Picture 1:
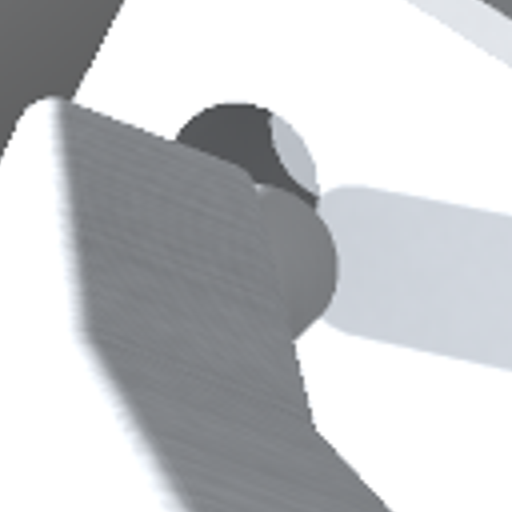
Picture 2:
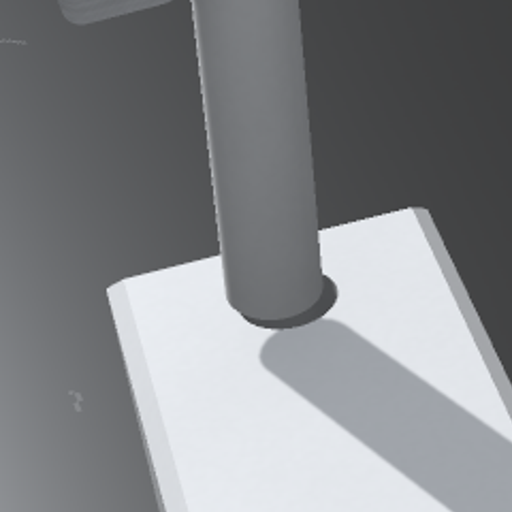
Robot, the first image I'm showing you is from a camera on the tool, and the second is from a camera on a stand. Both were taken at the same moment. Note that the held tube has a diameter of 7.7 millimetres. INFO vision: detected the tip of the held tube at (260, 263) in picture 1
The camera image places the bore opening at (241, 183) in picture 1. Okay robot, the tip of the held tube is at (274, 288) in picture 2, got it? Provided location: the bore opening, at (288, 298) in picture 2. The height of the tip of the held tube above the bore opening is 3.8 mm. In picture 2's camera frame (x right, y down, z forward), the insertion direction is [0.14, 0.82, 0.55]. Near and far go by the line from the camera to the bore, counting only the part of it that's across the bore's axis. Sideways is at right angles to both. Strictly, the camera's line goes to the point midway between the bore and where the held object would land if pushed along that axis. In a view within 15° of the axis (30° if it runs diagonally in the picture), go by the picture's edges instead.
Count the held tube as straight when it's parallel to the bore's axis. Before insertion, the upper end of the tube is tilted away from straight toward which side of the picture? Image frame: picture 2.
Right
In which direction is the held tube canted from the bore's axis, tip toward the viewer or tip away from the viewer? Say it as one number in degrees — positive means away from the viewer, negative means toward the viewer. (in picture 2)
5
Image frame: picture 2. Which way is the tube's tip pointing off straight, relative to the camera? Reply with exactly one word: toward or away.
away
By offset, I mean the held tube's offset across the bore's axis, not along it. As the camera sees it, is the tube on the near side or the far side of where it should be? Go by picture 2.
the near side
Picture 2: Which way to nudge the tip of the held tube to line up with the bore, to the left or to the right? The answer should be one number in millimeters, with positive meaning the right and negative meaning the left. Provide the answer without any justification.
0.9
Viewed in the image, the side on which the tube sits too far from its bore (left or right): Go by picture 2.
Left
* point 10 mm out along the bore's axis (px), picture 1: (158, 229)
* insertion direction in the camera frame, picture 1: [0.44, -0.20, 0.88]
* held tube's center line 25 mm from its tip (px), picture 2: (247, 21)
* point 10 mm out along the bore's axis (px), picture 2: (268, 195)
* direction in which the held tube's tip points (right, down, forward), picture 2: [0.06, 0.79, 0.61]
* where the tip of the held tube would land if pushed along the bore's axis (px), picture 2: (281, 327)
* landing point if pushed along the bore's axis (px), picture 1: (290, 244)
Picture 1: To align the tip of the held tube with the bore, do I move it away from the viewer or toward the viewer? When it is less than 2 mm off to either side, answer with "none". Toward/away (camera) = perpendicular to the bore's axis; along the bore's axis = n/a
none
